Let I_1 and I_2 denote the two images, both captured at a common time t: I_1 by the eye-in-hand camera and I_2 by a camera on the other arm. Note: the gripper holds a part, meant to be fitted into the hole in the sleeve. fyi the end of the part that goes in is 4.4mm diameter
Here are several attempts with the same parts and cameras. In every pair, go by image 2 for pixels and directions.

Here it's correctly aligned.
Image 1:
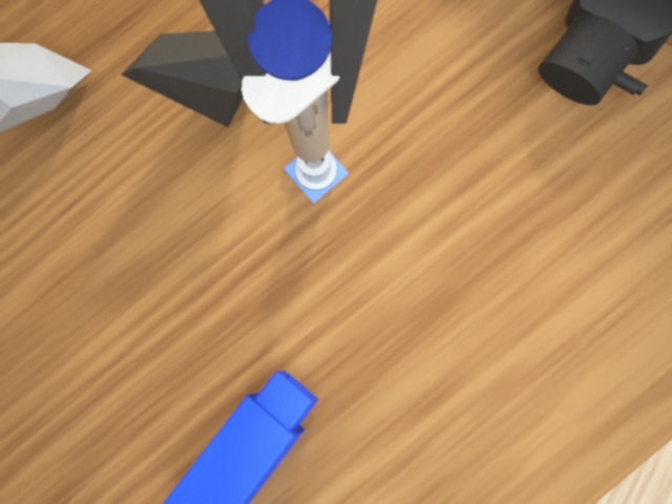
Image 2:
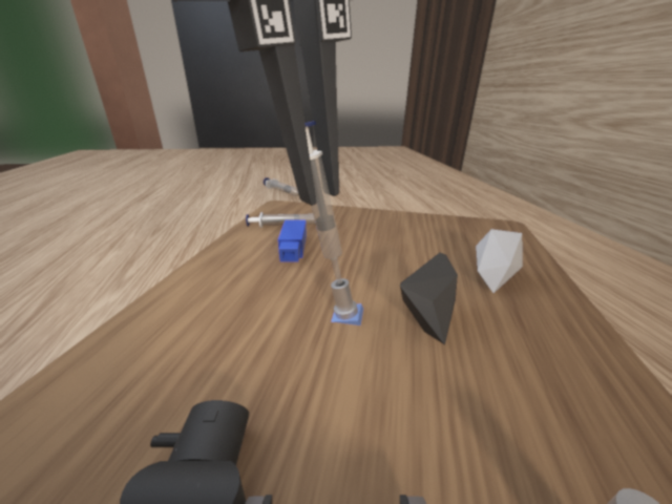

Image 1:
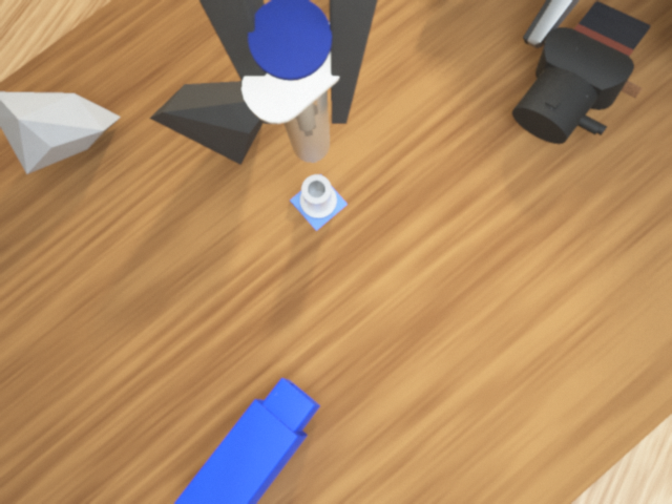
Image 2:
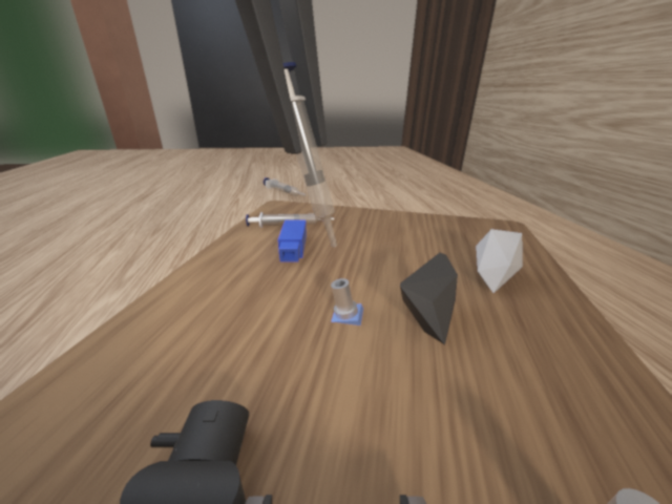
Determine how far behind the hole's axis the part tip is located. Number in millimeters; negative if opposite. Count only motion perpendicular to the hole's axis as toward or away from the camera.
-3.5
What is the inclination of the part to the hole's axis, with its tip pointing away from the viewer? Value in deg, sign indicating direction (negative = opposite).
-5
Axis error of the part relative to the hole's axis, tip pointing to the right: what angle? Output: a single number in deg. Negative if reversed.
3
